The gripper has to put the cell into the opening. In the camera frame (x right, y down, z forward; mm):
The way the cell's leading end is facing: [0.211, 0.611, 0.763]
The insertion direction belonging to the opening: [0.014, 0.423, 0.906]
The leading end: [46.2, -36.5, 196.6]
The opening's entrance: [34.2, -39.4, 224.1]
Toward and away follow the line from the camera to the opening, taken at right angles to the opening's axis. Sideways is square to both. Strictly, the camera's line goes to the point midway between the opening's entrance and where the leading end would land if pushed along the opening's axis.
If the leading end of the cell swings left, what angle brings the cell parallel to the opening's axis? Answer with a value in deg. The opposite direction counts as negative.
15
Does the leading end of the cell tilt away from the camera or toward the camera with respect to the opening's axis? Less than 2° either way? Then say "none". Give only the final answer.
toward
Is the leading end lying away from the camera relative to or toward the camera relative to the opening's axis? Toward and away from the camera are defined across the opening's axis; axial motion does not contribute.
toward
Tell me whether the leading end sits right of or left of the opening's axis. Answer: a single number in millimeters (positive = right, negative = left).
16.0
